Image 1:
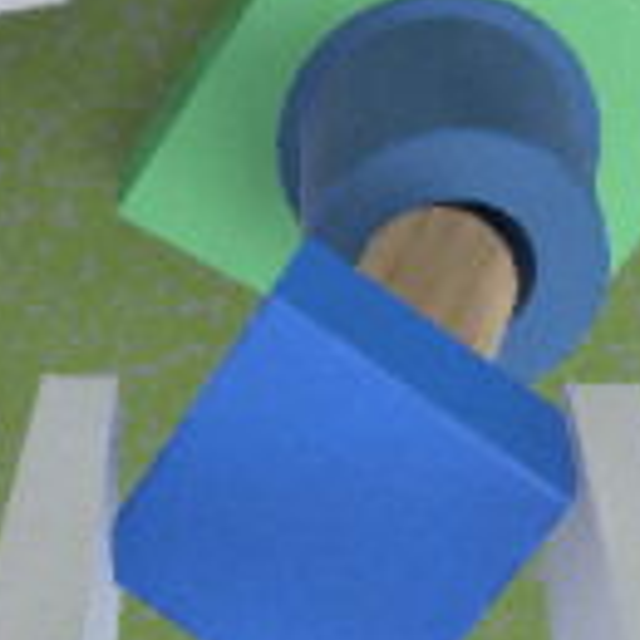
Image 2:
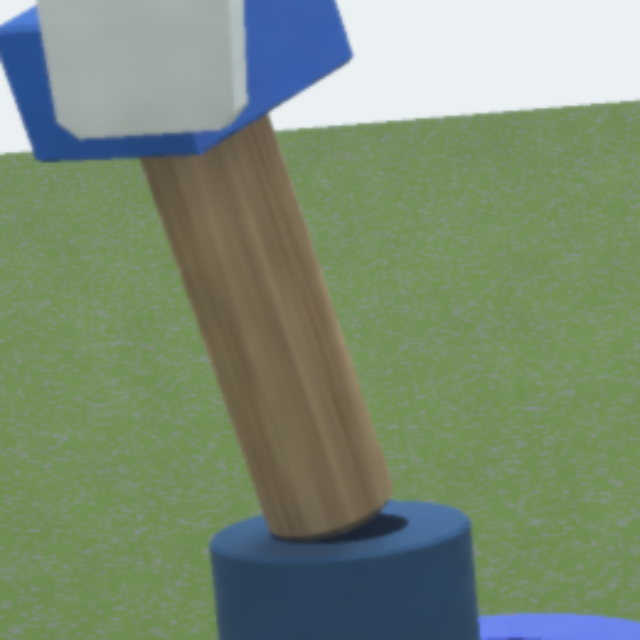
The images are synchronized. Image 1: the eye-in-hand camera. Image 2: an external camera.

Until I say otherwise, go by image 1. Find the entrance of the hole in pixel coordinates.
(455, 272)
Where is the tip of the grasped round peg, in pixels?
(439, 280)
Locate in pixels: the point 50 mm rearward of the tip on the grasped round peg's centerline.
(334, 506)
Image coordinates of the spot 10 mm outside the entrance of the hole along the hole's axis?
(463, 331)
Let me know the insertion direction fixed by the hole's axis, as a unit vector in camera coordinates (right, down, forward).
[0.03, -0.55, 0.83]
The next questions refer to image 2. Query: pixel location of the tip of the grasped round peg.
(333, 515)
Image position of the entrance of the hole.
(339, 528)
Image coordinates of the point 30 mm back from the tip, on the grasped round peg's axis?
(235, 227)
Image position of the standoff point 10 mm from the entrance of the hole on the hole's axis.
(330, 426)
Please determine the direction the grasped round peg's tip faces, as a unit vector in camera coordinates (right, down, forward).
[0.30, 0.88, 0.37]
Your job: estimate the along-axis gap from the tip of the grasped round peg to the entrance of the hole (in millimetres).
1.6 mm
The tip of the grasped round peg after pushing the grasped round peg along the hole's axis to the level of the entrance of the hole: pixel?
(335, 531)
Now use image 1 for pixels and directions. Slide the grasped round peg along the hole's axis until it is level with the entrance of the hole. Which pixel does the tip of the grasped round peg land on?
(438, 271)
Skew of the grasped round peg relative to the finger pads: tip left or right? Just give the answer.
right
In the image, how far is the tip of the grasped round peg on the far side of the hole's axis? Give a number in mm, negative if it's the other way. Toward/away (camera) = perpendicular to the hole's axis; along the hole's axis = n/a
-0.3
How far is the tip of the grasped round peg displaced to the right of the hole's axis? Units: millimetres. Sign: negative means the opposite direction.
-1.4
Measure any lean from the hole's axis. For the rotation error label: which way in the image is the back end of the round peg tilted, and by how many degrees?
Left, 9°
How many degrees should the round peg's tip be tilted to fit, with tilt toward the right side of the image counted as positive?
-9°
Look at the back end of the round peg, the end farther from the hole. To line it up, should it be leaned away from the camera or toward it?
Away
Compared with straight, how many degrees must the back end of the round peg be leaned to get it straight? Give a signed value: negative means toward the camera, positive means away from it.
+12°
